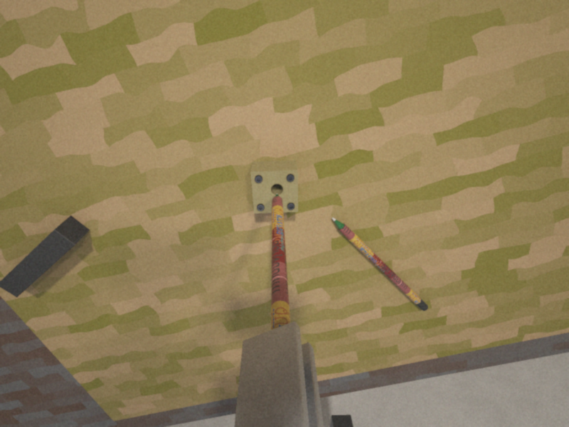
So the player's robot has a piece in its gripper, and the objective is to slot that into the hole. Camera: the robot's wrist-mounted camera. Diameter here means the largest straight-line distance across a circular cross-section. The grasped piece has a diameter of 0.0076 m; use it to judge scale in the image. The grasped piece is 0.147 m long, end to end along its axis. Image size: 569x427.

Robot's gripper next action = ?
It's lined up and straight, so slide it straight in.
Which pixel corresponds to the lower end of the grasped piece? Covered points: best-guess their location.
(277, 193)
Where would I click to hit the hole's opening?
(277, 189)
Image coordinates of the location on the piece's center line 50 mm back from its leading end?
(278, 228)
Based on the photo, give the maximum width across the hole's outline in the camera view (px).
12 px
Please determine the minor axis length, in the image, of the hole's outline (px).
11 px
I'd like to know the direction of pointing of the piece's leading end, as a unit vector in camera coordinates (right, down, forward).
[-0.02, -0.47, 0.88]
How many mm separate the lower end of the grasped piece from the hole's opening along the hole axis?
7 mm
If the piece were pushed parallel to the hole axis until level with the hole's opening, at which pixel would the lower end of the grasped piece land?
(276, 189)
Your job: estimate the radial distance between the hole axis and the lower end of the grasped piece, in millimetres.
0 mm
